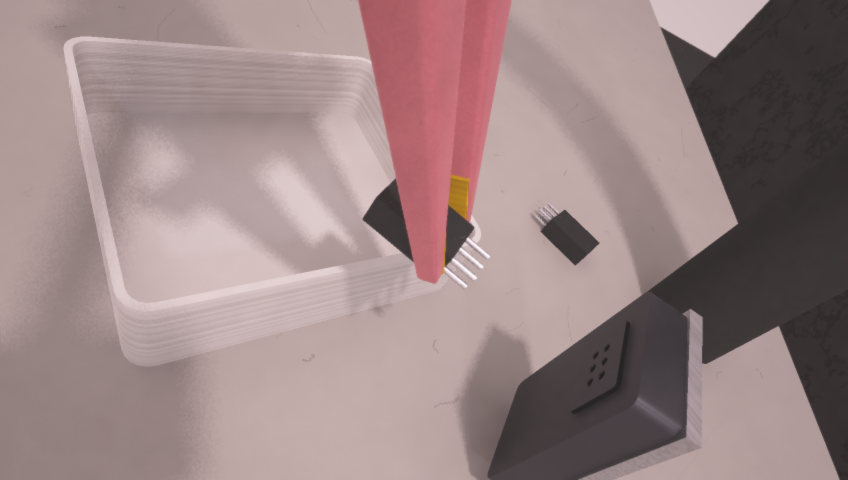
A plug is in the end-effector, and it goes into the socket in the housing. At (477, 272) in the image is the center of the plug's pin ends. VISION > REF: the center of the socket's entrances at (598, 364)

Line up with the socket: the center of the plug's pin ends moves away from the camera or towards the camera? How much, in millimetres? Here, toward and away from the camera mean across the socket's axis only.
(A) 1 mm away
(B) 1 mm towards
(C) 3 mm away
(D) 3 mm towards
D
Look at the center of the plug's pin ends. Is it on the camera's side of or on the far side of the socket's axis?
far side
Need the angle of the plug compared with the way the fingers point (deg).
61°
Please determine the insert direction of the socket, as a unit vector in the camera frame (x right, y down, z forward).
[0.82, 0.57, -0.02]
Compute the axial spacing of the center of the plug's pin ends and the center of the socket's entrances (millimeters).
43 mm
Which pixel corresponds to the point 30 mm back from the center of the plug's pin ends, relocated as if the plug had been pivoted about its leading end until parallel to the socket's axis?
(393, 214)
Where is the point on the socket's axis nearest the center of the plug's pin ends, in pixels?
(473, 279)
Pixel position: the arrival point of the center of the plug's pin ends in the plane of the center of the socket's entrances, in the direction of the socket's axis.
(599, 355)
